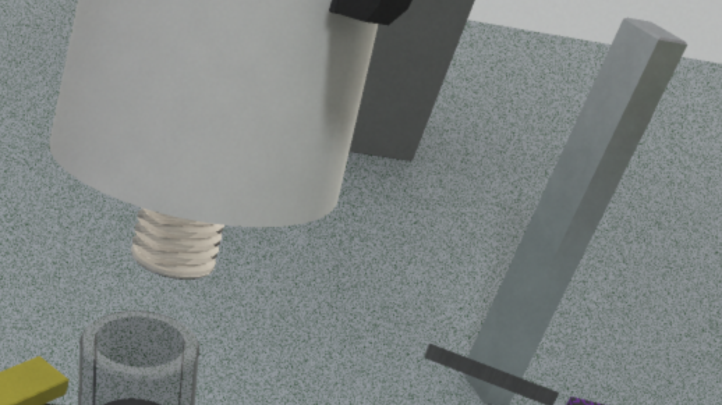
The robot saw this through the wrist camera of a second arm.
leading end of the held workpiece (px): x=171, y=261
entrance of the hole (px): x=139, y=341
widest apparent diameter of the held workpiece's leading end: 85 px
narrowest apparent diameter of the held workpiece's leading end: 35 px
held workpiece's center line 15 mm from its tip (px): x=198, y=137
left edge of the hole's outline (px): x=94, y=337
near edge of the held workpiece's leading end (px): x=171, y=279
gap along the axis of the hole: 11.9 mm
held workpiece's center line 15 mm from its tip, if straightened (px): x=179, y=139
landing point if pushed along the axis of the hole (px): x=165, y=348
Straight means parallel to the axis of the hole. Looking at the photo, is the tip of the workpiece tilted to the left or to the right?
To the left.
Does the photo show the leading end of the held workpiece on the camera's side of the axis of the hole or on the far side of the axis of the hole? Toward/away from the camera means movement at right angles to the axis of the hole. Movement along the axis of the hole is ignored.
camera's side
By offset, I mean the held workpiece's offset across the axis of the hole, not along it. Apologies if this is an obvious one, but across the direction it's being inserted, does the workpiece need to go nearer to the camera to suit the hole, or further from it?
further
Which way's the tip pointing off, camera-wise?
Toward the camera.
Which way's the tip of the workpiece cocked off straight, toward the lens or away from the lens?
Toward
